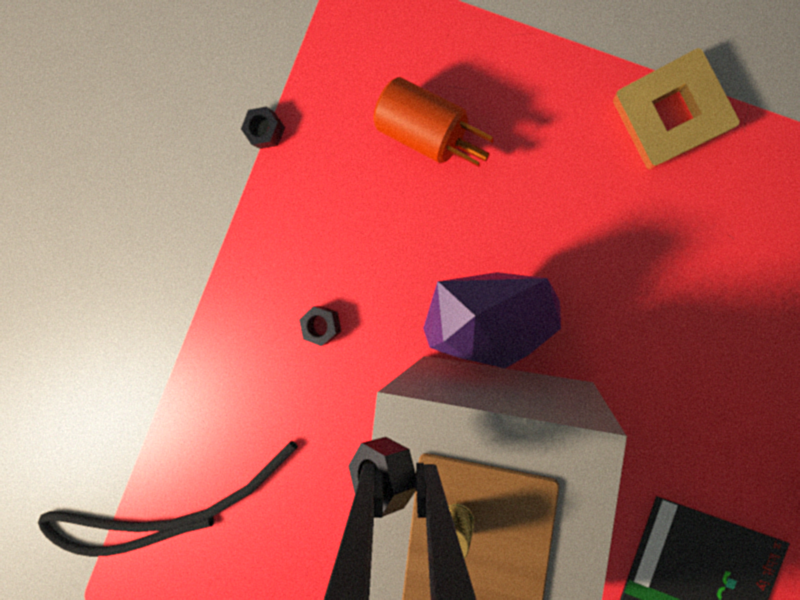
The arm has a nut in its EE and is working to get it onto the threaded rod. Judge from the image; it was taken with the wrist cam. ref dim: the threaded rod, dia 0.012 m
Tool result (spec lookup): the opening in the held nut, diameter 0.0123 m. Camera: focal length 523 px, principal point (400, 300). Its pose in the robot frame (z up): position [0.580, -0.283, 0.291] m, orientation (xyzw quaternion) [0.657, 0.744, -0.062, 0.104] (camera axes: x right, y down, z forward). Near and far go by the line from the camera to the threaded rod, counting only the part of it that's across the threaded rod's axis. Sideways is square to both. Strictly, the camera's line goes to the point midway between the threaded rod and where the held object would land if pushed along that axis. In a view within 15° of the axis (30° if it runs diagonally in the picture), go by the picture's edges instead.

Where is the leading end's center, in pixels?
(395, 471)
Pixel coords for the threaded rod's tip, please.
(450, 546)
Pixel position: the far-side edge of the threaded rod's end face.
(443, 561)
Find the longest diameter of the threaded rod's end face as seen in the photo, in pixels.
38
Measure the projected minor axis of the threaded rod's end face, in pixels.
33
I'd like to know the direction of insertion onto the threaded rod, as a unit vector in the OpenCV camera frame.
[0.24, -0.04, 0.97]
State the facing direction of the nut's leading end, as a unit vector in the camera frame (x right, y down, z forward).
[0.74, -0.02, 0.67]
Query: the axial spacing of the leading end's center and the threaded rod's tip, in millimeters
6
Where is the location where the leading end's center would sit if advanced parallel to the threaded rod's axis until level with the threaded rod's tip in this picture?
(400, 464)
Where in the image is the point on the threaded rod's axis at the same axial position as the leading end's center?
(447, 556)
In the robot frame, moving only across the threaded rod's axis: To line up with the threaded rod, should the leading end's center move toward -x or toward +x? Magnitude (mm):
23 mm +x
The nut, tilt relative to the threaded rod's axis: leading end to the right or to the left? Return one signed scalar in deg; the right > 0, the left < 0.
32
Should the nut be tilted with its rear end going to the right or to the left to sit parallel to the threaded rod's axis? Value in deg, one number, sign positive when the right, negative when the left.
32
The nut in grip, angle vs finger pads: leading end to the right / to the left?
Right
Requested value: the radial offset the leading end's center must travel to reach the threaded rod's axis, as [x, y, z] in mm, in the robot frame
[22.9, 19.3, 0.0]
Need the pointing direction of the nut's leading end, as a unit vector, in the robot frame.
[-0.06, 0.56, -0.83]
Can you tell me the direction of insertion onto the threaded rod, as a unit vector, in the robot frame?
[0.00, 0.00, -1.00]
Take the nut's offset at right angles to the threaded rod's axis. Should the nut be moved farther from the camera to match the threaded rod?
Yes
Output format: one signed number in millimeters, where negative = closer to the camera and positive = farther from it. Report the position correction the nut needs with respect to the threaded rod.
17
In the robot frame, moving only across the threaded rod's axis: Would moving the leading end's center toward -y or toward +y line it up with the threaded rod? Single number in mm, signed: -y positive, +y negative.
-19
